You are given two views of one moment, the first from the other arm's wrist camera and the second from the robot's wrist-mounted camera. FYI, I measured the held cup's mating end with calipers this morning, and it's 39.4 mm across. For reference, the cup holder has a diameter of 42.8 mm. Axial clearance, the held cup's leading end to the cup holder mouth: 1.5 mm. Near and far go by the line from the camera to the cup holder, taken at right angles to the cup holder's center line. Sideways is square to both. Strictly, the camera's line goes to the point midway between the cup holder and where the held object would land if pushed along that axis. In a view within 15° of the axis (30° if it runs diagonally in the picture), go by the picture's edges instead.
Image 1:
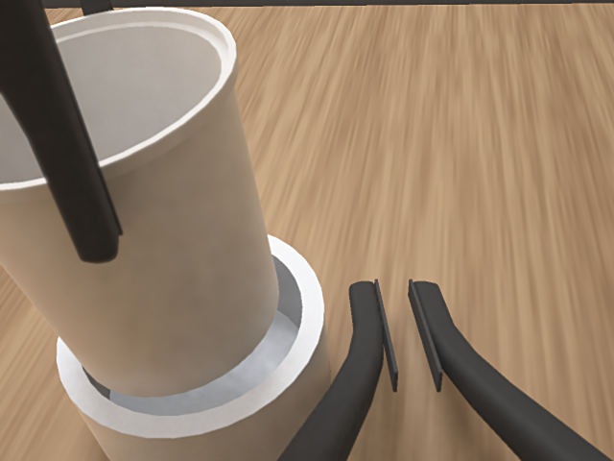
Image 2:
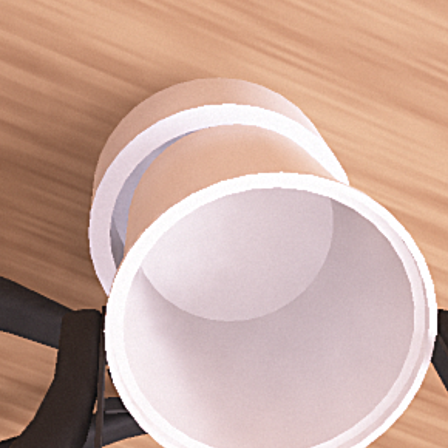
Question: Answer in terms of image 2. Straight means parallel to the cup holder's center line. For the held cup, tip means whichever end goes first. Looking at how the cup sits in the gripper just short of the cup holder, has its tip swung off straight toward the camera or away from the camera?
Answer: Its tip has swung 4° away from the camera.
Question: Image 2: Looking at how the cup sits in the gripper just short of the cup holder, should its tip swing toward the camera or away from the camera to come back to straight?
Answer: Its tip should swing 4° toward the camera.
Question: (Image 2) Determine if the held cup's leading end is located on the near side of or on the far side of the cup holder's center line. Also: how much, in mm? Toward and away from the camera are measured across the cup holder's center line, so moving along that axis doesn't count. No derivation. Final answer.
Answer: Near side, 1.6 mm
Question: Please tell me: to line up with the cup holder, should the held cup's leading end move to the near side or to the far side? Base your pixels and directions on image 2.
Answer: Far side
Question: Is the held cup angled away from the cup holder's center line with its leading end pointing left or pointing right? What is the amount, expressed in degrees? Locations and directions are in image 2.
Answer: Left, 1°
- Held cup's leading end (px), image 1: [177, 306]
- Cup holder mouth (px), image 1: [191, 315]
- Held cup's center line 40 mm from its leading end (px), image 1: [96, 132]
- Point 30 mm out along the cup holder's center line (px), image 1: [150, 193]
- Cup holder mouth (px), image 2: [222, 234]
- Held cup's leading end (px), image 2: [232, 227]
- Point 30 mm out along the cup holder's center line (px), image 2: [239, 305]
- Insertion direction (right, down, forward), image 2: [0.00, -0.38, 0.93]
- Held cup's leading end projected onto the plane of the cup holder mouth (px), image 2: [231, 224]
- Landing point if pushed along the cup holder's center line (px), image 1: [179, 311]
